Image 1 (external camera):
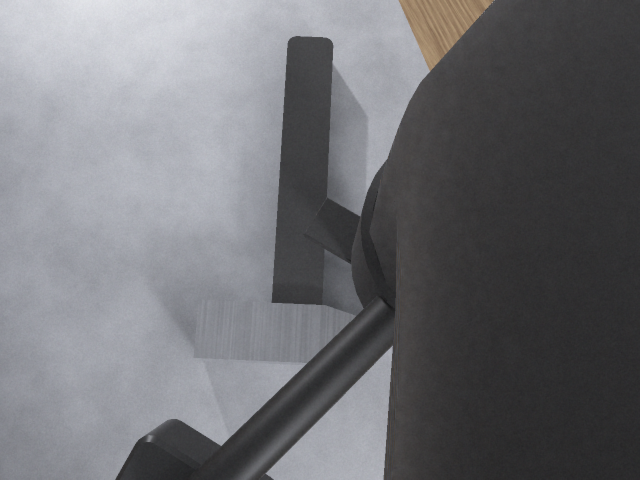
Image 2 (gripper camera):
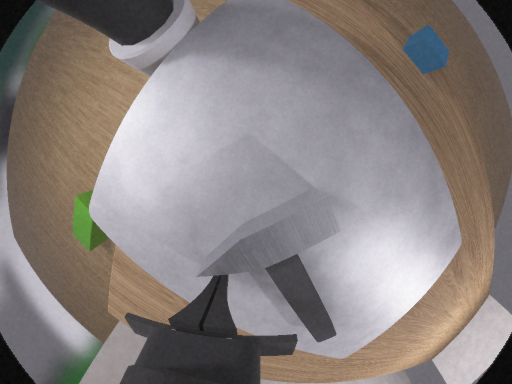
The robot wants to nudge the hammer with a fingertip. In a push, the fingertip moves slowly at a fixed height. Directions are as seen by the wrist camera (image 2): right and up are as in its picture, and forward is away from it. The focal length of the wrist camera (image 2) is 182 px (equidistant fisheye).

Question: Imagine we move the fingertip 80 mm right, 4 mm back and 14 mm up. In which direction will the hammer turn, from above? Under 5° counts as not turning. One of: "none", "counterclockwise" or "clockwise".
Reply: counterclockwise

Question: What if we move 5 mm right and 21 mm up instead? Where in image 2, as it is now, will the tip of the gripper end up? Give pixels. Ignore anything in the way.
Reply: (226, 254)

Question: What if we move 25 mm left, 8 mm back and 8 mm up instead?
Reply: (193, 268)

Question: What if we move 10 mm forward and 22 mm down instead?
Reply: (224, 289)
